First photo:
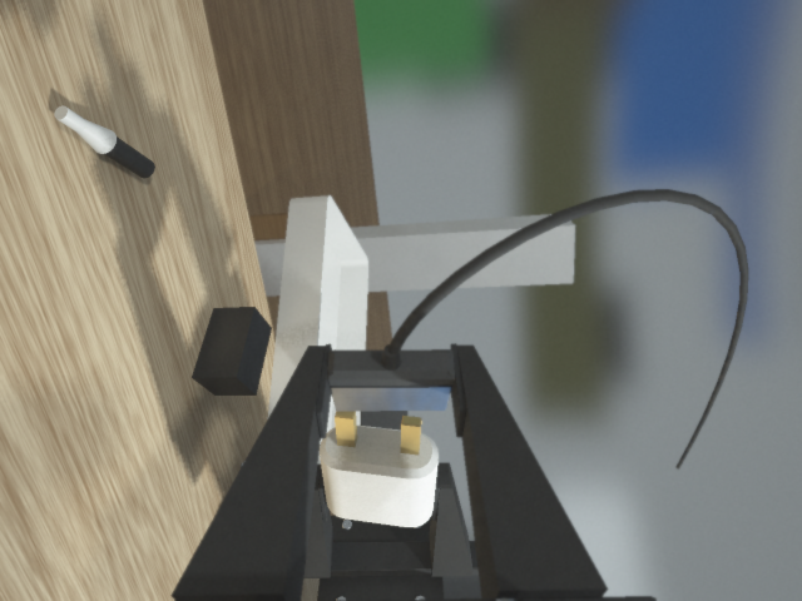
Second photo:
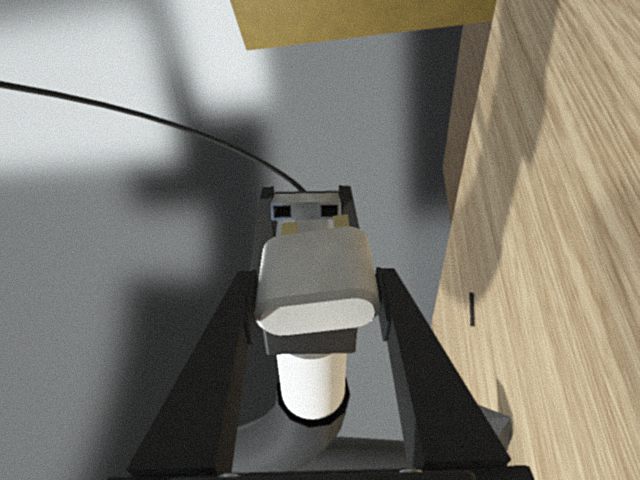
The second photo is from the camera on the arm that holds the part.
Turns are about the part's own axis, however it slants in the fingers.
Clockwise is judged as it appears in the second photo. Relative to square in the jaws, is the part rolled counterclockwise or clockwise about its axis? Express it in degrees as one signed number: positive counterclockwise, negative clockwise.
9
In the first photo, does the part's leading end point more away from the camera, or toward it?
Toward
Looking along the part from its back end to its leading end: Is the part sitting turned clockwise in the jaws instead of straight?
No
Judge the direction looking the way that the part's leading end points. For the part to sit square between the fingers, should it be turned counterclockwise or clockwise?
Clockwise
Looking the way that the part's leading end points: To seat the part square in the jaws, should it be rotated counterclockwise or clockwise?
Clockwise
